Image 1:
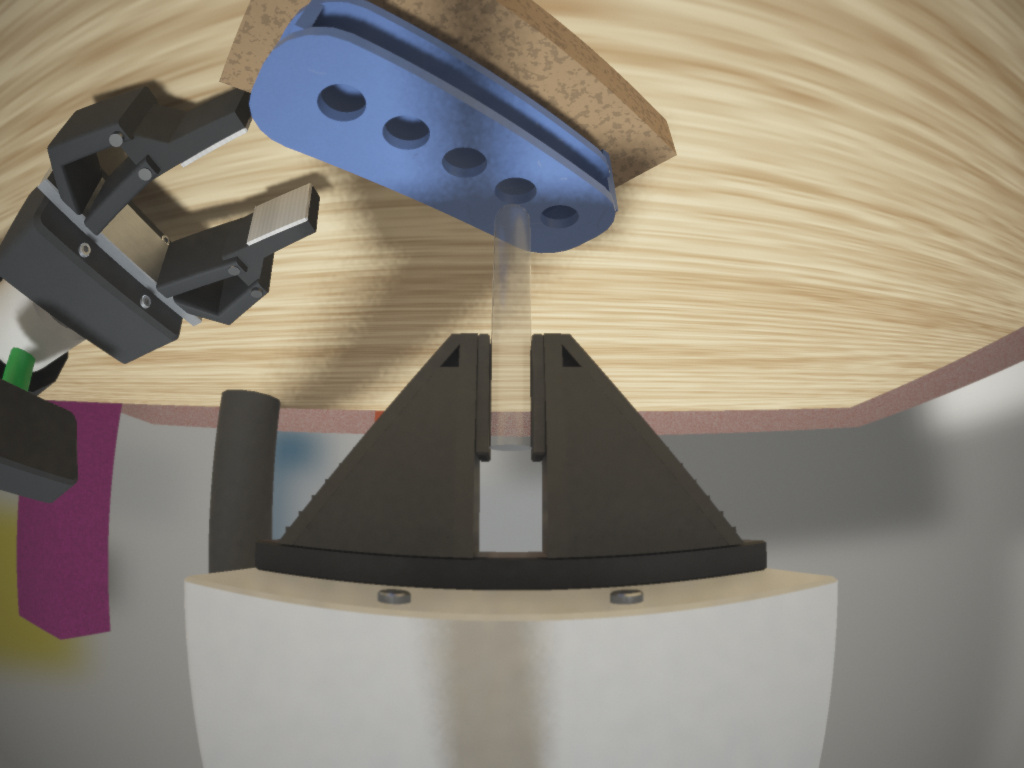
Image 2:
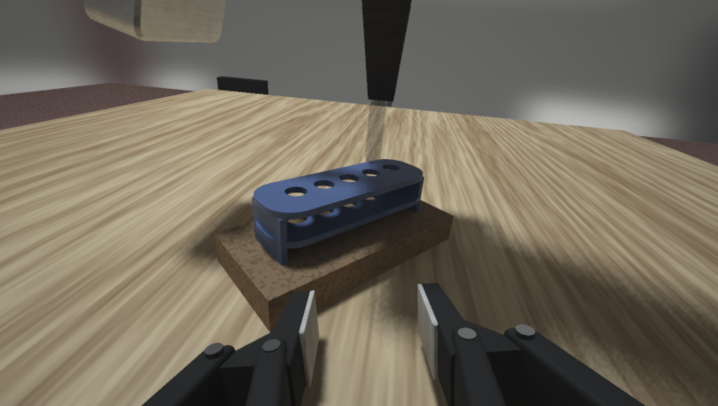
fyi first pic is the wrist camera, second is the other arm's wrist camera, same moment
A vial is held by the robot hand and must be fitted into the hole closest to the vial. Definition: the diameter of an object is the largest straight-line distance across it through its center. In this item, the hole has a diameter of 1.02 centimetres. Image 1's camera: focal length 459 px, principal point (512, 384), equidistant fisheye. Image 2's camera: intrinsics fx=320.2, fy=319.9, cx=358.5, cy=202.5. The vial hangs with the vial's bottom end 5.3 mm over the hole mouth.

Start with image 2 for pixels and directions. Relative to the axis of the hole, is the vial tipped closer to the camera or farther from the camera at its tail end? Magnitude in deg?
0°
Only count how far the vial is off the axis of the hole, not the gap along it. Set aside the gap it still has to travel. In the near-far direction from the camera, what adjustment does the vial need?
Move it farther from the camera.
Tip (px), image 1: (512, 208)
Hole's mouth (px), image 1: (515, 191)
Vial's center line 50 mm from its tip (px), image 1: (510, 418)
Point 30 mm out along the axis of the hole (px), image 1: (516, 299)
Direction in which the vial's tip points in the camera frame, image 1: [0.01, -0.96, 0.29]
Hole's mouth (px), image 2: (371, 172)
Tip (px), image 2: (372, 163)
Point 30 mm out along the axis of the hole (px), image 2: (376, 116)
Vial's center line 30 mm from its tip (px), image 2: (378, 105)
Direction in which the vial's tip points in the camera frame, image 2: [-0.07, 0.89, 0.45]
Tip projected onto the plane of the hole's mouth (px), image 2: (371, 173)
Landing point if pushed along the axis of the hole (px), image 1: (512, 191)
